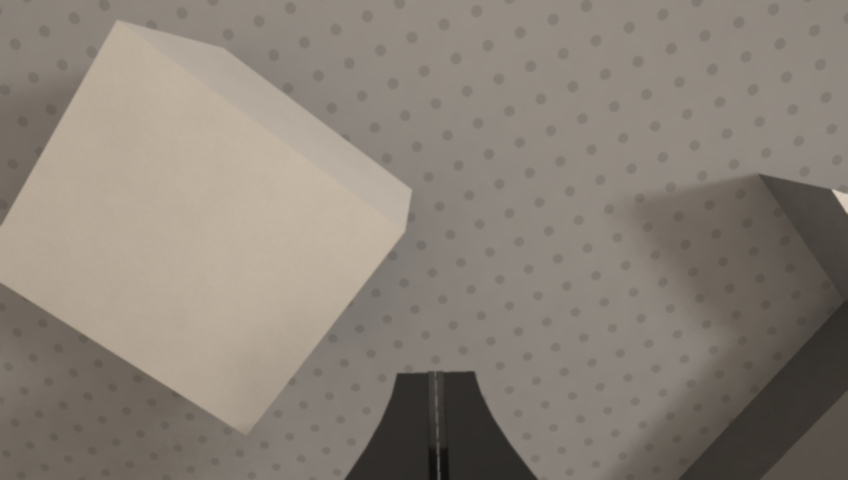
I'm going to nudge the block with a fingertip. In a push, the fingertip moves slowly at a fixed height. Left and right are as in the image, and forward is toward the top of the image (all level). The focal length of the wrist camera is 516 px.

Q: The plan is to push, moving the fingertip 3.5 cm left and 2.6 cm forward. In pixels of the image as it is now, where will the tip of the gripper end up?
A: [281, 286]

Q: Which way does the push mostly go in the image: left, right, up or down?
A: left

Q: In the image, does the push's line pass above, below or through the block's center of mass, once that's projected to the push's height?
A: Through it

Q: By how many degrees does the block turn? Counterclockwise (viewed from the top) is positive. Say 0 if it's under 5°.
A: 0
